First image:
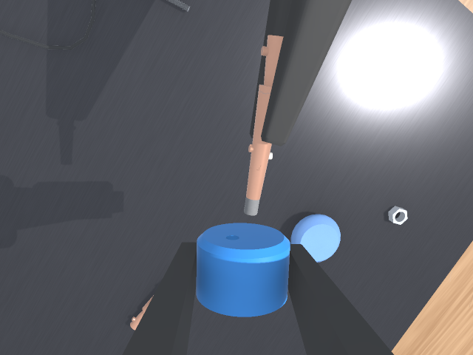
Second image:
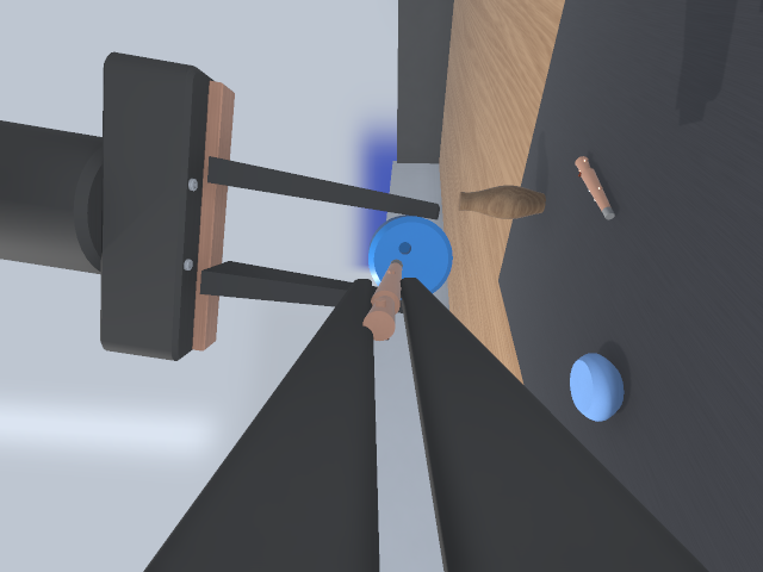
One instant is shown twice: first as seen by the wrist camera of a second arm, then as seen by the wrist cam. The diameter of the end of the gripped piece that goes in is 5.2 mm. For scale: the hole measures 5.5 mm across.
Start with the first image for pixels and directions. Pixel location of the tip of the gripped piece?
(250, 212)
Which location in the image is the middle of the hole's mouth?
(232, 237)
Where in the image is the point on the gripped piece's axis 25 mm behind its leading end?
(261, 149)
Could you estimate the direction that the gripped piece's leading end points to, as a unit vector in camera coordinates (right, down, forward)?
[-0.15, 0.95, 0.27]
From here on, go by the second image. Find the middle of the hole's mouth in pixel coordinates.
(405, 248)
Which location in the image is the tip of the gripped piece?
(396, 265)
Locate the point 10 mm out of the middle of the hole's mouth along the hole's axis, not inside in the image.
(407, 250)
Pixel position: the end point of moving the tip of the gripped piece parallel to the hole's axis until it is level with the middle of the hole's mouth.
(394, 261)
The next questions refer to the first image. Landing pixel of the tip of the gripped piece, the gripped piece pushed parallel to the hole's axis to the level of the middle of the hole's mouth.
(249, 240)
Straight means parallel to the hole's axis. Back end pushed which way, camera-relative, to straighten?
Away from the camera.
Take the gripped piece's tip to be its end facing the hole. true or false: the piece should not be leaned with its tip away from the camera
true
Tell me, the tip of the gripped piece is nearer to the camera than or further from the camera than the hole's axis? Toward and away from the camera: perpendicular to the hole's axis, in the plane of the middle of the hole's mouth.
nearer
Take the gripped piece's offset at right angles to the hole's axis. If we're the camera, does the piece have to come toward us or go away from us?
away from us
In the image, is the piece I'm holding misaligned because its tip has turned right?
No
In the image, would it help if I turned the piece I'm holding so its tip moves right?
Yes
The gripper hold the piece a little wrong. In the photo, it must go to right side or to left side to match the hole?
Left side
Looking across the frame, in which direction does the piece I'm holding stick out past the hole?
To the right.
